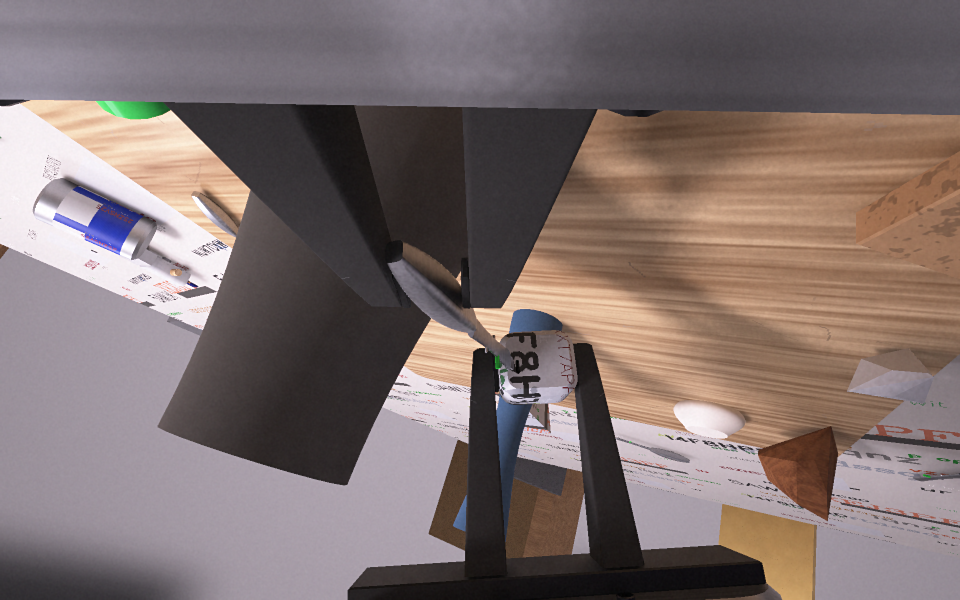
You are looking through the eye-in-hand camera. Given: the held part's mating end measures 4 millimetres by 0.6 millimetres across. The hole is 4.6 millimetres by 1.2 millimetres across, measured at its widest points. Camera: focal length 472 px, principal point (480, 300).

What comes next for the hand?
Swing the held part's back end 17.2° right and 6.6° away from the camera, pivoting on its leading end. Shift the held part 1.5 mm right. Then guide it straight in.
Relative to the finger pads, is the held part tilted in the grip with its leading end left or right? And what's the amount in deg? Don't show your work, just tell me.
Right, 18.4°
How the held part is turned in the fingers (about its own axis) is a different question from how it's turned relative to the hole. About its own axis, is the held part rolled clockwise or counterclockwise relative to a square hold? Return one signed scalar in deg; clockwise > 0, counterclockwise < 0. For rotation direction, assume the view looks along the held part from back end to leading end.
-3.9
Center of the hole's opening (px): (517, 366)
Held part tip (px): (513, 364)
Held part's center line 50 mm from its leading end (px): (458, 312)
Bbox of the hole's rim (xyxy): [515, 359, 520, 373]
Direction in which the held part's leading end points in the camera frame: [0.31, 0.35, 0.88]
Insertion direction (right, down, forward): [-0.01, 0.39, 0.92]
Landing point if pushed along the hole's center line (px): (513, 365)
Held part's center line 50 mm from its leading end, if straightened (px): (530, 305)
